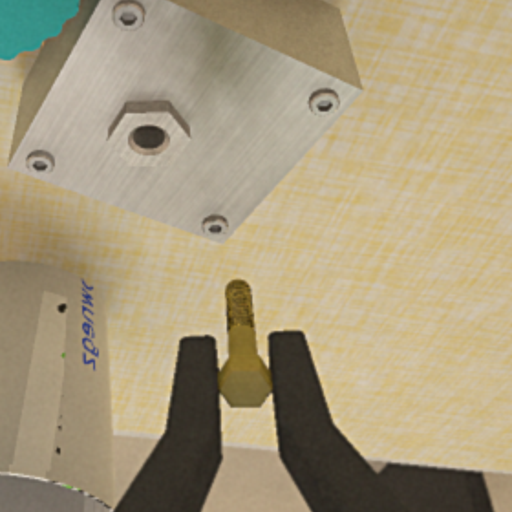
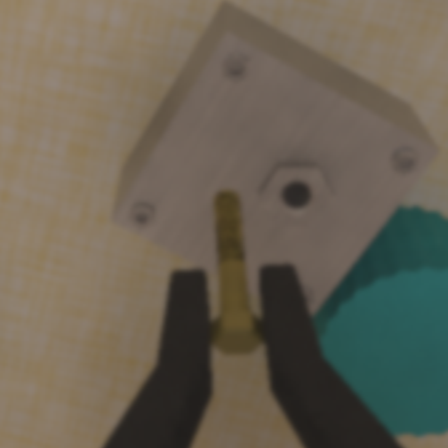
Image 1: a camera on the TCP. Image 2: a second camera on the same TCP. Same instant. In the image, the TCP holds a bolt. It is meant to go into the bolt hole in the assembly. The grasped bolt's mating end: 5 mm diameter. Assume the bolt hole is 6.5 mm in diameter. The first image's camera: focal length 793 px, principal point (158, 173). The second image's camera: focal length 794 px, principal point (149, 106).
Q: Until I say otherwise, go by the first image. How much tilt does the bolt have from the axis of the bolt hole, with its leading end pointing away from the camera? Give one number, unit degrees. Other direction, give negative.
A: 23
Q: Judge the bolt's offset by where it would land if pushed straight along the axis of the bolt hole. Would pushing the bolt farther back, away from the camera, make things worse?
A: Yes
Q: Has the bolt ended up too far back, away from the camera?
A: Yes
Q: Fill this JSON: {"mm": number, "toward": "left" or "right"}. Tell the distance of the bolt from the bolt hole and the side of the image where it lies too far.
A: {"mm": 16.0, "toward": "right"}
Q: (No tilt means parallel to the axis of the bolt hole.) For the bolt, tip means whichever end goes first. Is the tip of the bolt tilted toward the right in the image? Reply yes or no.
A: yes
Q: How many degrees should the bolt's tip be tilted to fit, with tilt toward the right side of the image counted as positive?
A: -2°
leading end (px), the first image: (238, 289)
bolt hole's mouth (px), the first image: (148, 140)
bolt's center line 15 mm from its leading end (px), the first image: (241, 335)
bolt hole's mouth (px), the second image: (297, 197)
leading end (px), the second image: (226, 197)
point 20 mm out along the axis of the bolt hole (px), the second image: (308, 246)
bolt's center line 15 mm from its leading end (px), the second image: (231, 266)
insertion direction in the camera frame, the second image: [0.06, -0.36, 0.93]
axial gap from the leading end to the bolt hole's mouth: 26.7 mm
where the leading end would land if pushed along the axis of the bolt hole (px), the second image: (223, 138)
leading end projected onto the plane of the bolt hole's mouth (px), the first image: (228, 187)
